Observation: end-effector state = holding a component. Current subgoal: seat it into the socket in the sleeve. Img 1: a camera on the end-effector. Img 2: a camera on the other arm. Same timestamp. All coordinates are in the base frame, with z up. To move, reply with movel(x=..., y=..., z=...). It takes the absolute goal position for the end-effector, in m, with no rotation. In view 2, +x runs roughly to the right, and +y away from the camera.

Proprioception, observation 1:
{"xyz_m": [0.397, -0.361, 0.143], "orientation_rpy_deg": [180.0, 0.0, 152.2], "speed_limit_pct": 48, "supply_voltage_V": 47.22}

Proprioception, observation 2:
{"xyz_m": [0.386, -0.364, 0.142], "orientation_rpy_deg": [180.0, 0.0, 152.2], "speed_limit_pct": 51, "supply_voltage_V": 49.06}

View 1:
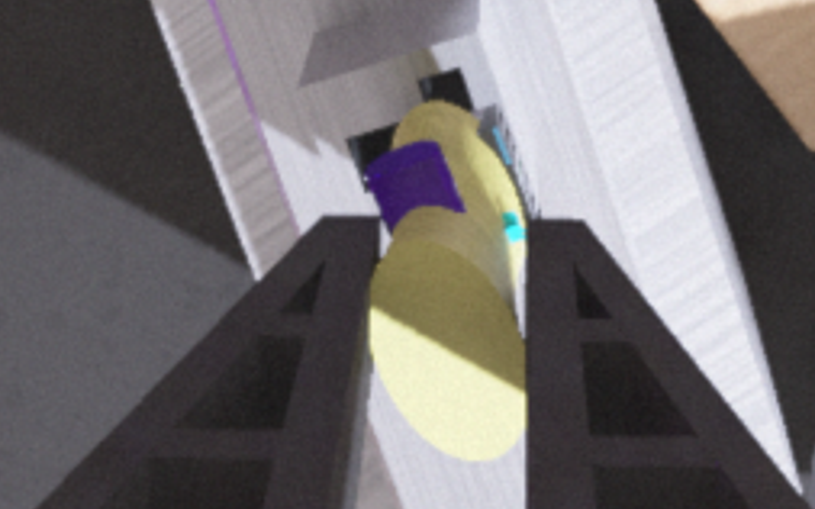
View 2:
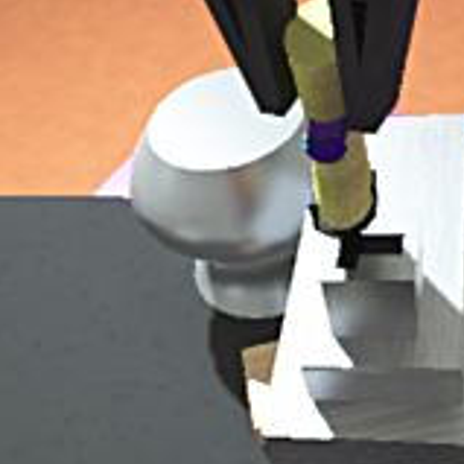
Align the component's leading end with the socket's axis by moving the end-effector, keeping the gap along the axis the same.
movel(x=0.390, y=-0.366, z=0.142)
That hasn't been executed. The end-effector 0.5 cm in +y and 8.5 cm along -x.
movel(x=0.301, y=-0.359, z=0.142)
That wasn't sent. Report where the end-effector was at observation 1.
[0.397, -0.361, 0.143]
